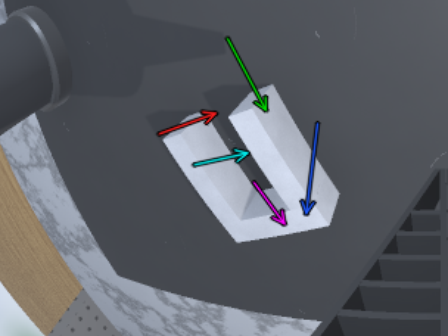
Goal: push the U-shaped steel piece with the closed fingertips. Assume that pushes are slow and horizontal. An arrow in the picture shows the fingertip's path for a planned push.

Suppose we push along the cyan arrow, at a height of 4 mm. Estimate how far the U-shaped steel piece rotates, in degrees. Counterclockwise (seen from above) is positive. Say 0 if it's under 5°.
-24
